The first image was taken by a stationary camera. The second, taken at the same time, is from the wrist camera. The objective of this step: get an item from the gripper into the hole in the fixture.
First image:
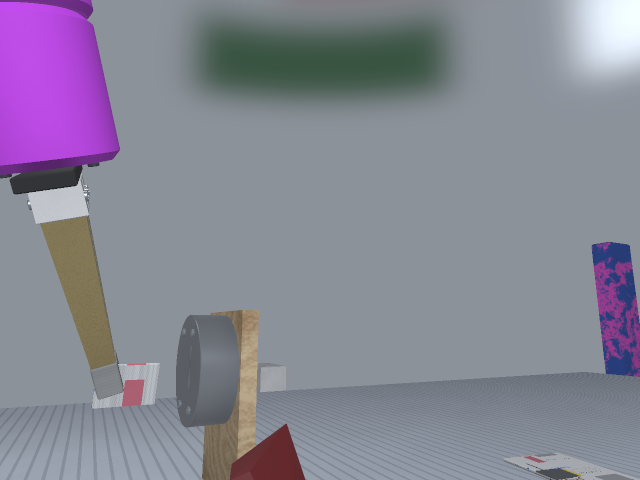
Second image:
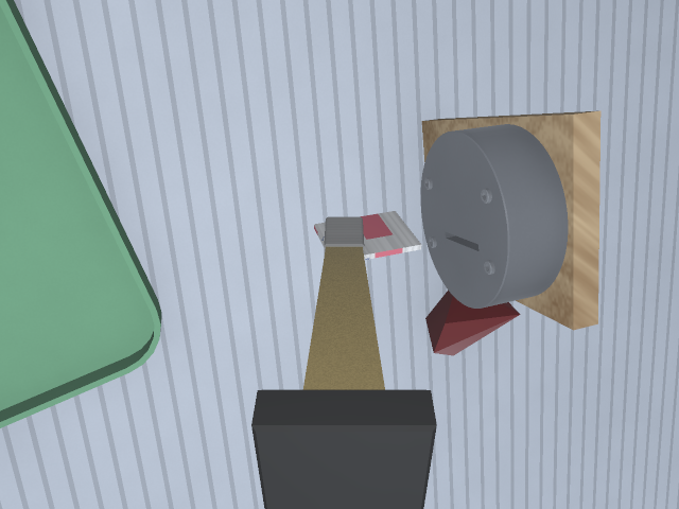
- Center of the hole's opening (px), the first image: (189, 367)
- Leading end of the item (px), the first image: (157, 383)
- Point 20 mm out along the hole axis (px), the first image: (153, 368)
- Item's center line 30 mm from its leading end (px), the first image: (98, 386)
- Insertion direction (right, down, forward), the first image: [0.88, 0.09, 0.47]
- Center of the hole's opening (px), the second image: (460, 241)
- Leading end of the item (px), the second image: (407, 229)
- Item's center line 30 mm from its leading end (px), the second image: (328, 243)
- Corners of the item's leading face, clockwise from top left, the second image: (395, 210), (422, 244), (421, 249), (395, 215)
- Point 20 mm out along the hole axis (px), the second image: (409, 250)
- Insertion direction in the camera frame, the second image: [0.95, -0.17, 0.25]
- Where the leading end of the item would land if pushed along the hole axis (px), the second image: (448, 221)
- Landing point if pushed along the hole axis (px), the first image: (186, 381)
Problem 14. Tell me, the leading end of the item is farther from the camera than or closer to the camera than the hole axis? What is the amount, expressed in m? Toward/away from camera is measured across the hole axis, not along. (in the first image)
Farther, 0.0064 m
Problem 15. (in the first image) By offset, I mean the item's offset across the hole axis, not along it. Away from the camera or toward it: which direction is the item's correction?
Toward the camera.
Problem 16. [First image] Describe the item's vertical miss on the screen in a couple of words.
Too far down
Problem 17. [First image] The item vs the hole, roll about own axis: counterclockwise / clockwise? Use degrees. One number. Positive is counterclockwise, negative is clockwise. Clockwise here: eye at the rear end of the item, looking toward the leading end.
-21
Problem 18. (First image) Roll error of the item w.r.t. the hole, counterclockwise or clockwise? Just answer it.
Clockwise
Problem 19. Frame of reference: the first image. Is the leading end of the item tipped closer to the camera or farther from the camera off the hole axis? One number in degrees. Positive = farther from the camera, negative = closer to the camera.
0
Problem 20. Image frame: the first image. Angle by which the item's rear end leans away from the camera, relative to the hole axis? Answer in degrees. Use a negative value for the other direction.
0
